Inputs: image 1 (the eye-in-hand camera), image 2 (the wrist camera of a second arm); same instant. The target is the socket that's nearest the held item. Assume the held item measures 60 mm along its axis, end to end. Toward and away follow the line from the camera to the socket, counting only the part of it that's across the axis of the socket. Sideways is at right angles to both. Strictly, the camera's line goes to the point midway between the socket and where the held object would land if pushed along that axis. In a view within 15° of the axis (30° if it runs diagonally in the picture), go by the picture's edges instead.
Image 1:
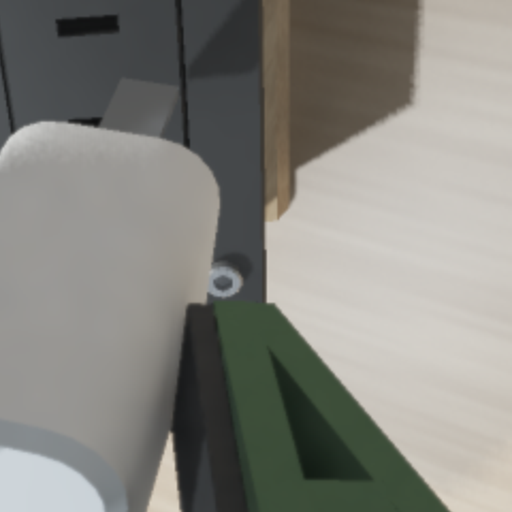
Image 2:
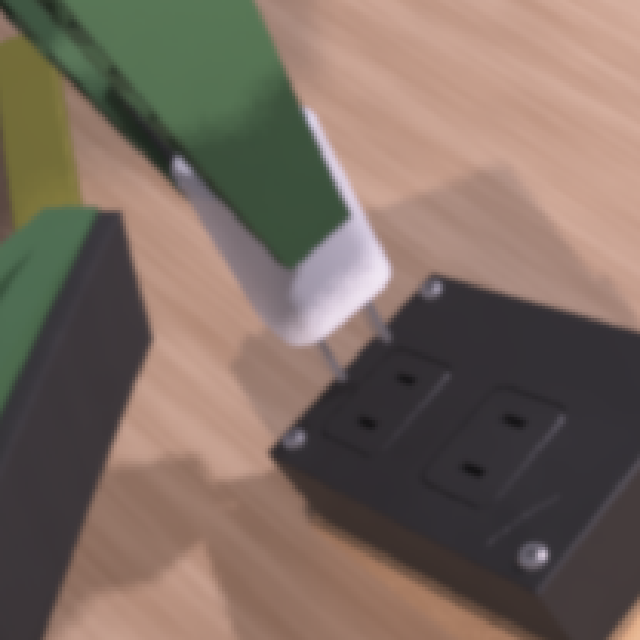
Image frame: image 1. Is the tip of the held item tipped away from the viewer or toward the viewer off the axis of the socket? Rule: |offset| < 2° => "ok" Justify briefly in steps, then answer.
If it were straight, the held item would be seen about 30° from end-on
It's seen about 34° from end-on
Its back end leans 34 - 30 = 4° away from the viewer, so its tip points toward the viewer
So: Toward
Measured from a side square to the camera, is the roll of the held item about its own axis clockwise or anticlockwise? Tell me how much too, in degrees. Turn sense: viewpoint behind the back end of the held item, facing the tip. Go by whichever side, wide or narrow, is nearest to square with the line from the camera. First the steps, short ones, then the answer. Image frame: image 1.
Across its tip, its midline runs from [118, 132] to [173, 141]
Square to the camera, that would run from [119, 126] to [172, 147]
So it's rolled about 15° anticlockwise
So: Anticlockwise, 15°
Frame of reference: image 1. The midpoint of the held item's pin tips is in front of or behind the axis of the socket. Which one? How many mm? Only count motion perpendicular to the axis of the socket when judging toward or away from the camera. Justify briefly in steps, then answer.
Image 1: tip at [145, 136], socket at [93, 77]
Image 2: tip at [359, 354], socket at [385, 400]
Let g be the gap along the axis, d the offset away from image 1's camera, and s the offset to the right in image 1
s ≈ 6.8 mm
In image 1 it looks 5.5 mm out along the axis: 0.46 g + 0.88 d - 0.04 s = 5.5
In image 2 it looks 10.9 mm out along the axis: 0.81 g + 0.09 d + 0.58 s = 10.9
Solving: g = 8.3 mm, d = 2.2 mm
So: Behind, 2.2 mm
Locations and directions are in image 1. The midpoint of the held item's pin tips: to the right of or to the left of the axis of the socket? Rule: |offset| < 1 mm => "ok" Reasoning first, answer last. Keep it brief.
Tip at [145, 136], socket at [93, 77]
Gap along the axis ≈ 8.4 mm
Pushed straight in, it lands at [149, 100]
Its miss has a component of 58.5 px to the right
Scale that way ≈ 8.6 px/mm
Offset = 58.5 / 8.6 = 6.8 mm
So: Right
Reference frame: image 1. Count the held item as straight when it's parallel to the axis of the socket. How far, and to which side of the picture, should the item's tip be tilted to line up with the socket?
9° to the left
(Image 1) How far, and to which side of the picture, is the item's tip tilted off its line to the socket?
9° to the right
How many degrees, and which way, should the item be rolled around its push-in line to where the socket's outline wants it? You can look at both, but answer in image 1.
9° counterclockwise.
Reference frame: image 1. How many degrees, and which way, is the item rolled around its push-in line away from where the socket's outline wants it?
9° clockwise.
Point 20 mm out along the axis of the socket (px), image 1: [78, 168]
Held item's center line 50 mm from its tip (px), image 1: [17, 451]
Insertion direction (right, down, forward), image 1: [0.12, -0.65, 0.75]
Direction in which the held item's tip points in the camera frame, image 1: [0.28, -0.65, 0.70]
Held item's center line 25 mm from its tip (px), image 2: [313, 273]
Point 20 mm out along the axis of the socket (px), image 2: [338, 334]
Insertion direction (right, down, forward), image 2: [0.38, 0.71, 0.59]
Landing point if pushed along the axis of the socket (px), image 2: [378, 381]
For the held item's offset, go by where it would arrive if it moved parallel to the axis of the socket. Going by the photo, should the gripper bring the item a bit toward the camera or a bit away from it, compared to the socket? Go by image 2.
A bit toward the camera, 7.0 mm.
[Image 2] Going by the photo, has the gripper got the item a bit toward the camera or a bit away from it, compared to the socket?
A bit away from the camera, 7.0 mm.
